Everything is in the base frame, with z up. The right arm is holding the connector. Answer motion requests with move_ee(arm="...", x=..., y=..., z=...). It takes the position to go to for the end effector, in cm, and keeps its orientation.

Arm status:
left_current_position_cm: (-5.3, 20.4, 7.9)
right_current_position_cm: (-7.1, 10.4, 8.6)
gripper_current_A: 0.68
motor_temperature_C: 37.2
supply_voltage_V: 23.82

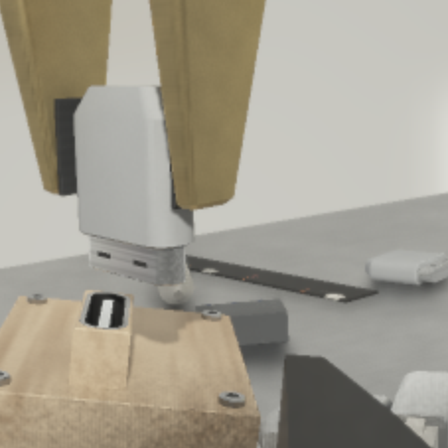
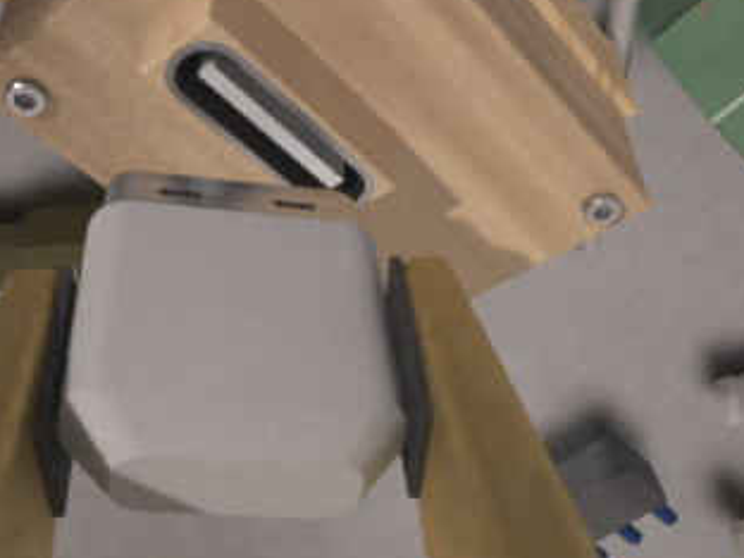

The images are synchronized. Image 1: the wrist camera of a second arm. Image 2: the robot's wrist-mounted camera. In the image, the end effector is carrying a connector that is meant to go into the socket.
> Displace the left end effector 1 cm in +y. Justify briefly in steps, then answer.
Now at (-5.3, 20.4, 7.9)
Move by (0.0, 1.0, 0.0)
x: -5.3 + 0.0 = -5.3
y: 20.4 + 1.0 = 21.4
z: 7.9 + 0.0 = 7.9
Answer: move_ee(arm="left", x=-5.3, y=21.4, z=7.9)
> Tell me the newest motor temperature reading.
37.2 C
